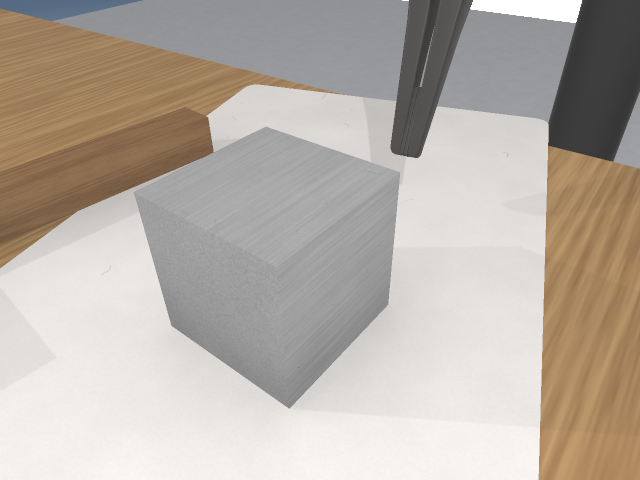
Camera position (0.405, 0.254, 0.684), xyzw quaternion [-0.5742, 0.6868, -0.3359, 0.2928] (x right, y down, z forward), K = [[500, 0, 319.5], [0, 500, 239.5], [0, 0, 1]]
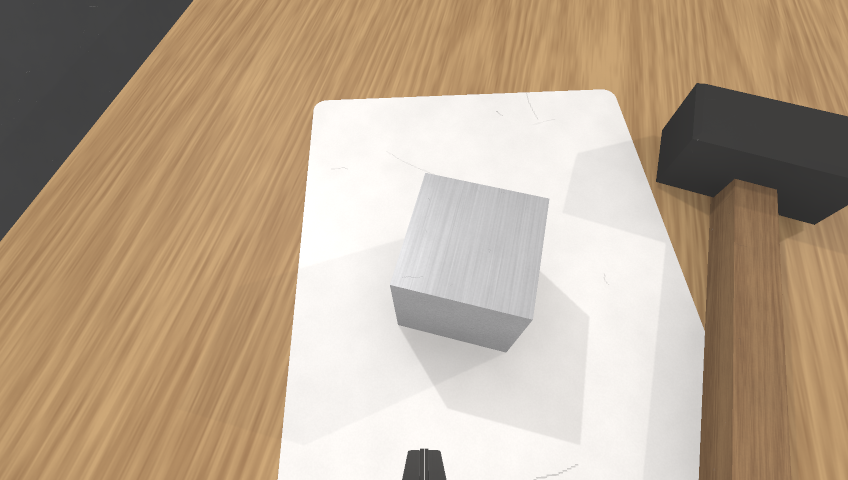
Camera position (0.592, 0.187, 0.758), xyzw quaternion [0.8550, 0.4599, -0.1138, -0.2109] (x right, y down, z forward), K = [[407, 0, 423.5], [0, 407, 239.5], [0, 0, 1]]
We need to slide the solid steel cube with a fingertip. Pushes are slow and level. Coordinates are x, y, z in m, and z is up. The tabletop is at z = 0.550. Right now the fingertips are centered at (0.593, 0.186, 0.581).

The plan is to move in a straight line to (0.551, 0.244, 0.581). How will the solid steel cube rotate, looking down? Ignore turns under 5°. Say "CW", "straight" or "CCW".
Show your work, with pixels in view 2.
The push goes from (424, 457) to (478, 291).
In view 2, it goes mostly up.
The center of mass is at (467, 266).
The push's line passes right of the center of mass.
Pushing up, right of the center of mass, turns it counterclockwise.
Answer: CCW
